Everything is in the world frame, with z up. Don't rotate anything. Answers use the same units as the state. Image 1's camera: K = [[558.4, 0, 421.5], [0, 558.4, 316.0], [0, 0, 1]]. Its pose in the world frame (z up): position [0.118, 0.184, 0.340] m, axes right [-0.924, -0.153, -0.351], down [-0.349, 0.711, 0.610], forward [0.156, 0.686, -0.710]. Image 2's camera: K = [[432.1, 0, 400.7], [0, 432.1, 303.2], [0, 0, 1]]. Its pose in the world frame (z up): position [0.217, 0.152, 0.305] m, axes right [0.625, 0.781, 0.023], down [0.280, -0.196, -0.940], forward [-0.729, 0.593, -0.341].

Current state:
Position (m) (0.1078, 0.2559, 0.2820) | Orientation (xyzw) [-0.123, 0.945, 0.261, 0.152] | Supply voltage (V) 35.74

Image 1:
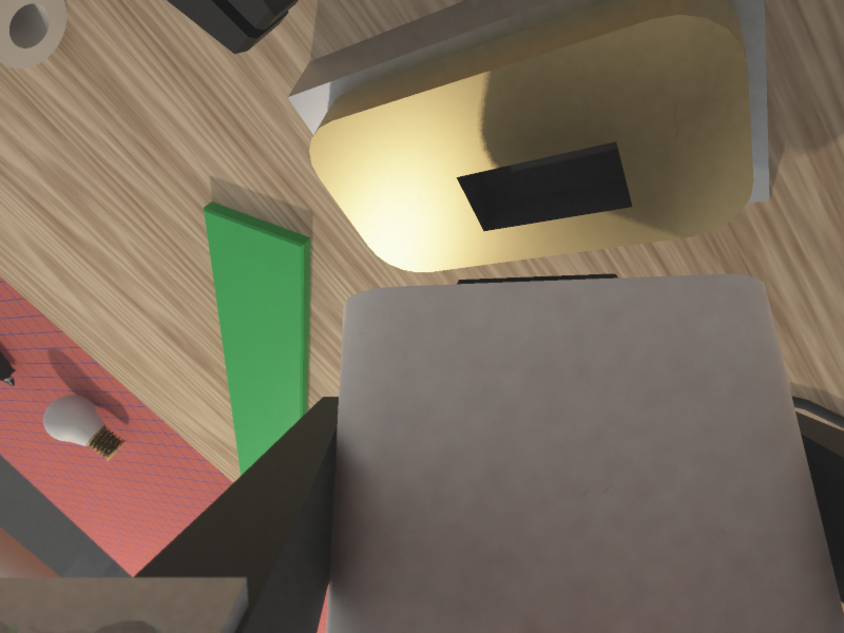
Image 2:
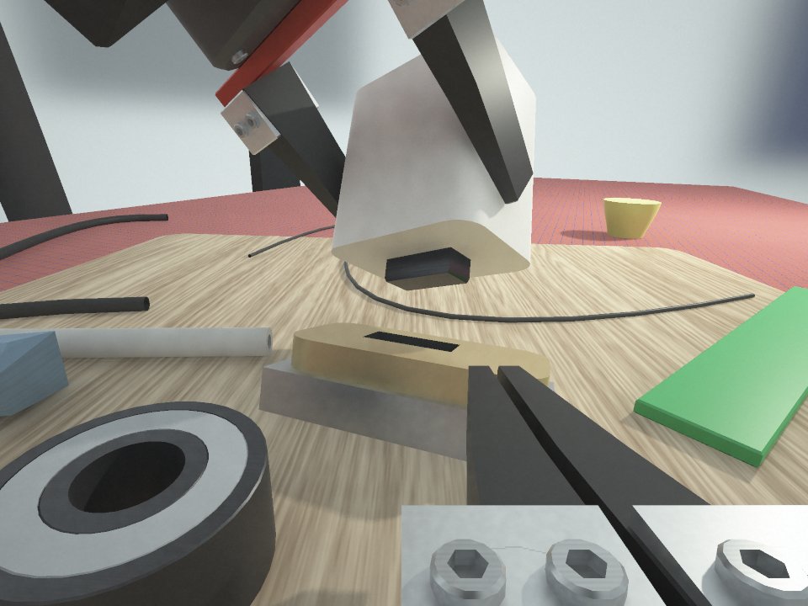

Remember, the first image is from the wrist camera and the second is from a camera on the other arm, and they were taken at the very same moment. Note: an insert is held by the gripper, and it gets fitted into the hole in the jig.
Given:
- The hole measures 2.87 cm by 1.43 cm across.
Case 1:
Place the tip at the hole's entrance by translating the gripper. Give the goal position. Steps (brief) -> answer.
Now at (0.1078, 0.2559, 0.2820)
Move by (0.0046, -0.0089, -0.0168)
x: 0.1078 + 0.0046 = 0.1124
y: 0.2559 - 0.0089 = 0.2470
z: 0.2820 - 0.0168 = 0.2652
So: (0.1124, 0.2470, 0.2652)

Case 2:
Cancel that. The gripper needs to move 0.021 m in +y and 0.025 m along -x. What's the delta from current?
(-0.0250, 0.0210, 0.0000)
